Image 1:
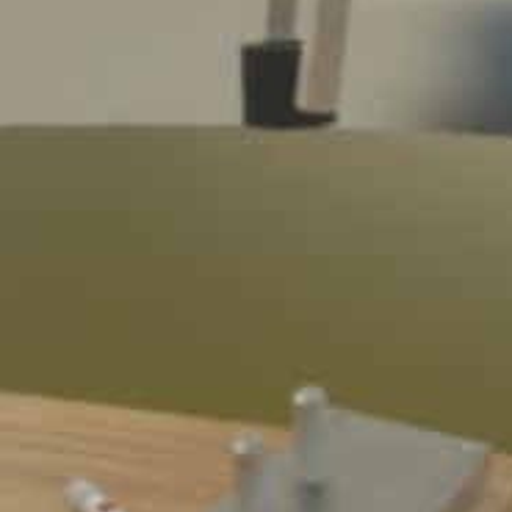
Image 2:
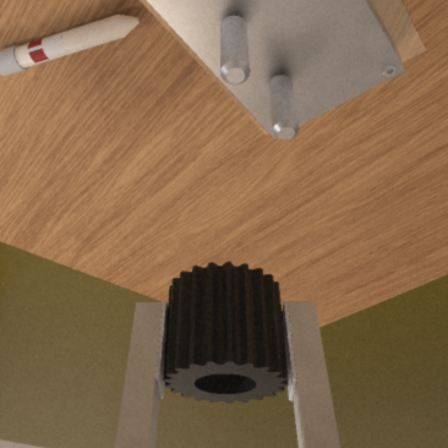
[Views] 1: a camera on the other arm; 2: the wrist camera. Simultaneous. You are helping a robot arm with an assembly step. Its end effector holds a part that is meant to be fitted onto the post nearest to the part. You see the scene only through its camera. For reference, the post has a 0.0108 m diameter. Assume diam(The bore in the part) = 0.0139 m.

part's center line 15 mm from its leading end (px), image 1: [289, 71]
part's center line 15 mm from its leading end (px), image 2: [224, 347]
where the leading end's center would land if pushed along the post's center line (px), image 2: [221, 80]
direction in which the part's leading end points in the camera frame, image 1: [0.01, 0.90, 0.44]
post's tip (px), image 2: [235, 76]

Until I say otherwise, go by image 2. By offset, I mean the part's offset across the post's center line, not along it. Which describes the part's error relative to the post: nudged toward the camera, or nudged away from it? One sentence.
It's nudged away from the camera.

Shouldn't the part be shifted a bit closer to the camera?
Yes
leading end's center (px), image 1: [290, 122]

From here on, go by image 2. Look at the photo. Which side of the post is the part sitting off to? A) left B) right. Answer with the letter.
A

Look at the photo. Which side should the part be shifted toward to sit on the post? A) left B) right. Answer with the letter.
B
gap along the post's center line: 86.0 mm
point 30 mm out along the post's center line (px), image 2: [237, 133]
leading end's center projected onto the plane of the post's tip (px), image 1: [298, 386]
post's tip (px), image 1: [309, 391]
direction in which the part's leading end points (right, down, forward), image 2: [0.03, -0.78, 0.62]
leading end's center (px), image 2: [224, 290]
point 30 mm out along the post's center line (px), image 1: [307, 303]

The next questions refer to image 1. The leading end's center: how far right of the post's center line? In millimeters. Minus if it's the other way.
-3.6

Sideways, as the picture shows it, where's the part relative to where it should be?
Too far left
